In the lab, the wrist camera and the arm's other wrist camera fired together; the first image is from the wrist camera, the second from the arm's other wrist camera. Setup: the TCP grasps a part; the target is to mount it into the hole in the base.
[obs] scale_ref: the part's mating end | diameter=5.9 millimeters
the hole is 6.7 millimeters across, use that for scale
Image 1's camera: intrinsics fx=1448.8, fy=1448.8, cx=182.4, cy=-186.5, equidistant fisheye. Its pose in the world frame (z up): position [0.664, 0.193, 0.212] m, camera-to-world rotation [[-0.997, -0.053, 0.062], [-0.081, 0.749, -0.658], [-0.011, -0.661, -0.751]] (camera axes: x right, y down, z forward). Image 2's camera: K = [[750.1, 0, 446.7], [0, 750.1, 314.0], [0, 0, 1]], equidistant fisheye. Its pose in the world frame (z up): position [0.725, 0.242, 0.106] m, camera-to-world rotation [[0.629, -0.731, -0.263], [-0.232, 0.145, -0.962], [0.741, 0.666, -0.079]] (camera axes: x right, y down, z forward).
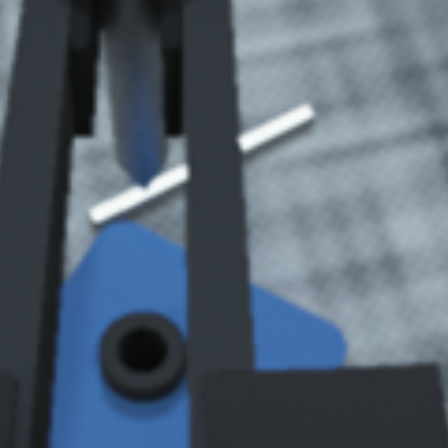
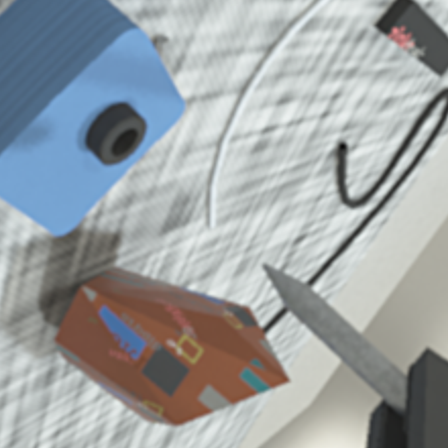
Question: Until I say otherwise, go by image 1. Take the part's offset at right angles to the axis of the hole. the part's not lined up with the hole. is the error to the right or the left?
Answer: to the right
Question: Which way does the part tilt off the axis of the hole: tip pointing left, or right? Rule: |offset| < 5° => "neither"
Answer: neither
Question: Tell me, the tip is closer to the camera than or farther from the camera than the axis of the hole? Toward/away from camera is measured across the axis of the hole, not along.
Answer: Farther
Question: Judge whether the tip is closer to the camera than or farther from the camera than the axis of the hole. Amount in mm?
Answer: 6 mm farther
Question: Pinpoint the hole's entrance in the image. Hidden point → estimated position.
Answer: (142, 350)
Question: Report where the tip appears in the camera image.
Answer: (144, 189)
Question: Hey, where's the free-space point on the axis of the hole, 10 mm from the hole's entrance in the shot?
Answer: (139, 323)
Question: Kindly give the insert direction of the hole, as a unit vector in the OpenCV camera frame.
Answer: [0.01, 0.66, 0.75]
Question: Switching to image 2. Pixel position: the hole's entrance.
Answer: (124, 142)
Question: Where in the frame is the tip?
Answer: (263, 264)
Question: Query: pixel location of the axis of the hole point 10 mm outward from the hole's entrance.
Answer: (156, 174)
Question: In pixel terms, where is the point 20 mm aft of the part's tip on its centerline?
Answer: (342, 338)
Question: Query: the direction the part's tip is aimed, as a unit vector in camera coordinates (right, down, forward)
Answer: [-0.74, -0.67, 0.08]
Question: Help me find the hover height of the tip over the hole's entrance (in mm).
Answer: 35
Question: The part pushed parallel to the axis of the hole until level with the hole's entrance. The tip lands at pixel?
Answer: (142, 147)
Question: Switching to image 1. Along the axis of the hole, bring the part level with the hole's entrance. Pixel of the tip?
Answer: (153, 305)
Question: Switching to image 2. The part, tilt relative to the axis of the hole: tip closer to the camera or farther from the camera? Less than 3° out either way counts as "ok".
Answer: ok
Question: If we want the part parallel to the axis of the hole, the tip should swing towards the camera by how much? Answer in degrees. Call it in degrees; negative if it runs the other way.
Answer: 0
